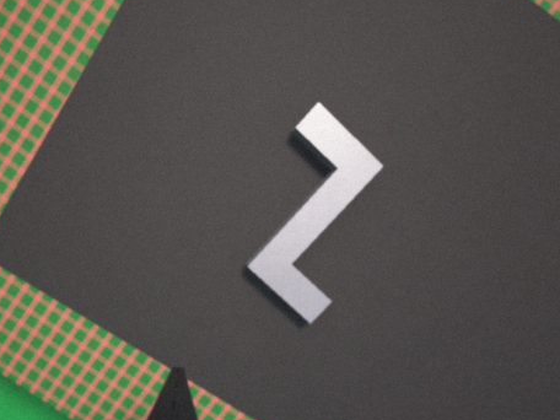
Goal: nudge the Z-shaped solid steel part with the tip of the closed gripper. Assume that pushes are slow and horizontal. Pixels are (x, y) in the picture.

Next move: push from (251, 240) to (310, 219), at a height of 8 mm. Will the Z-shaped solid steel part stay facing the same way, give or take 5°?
No.
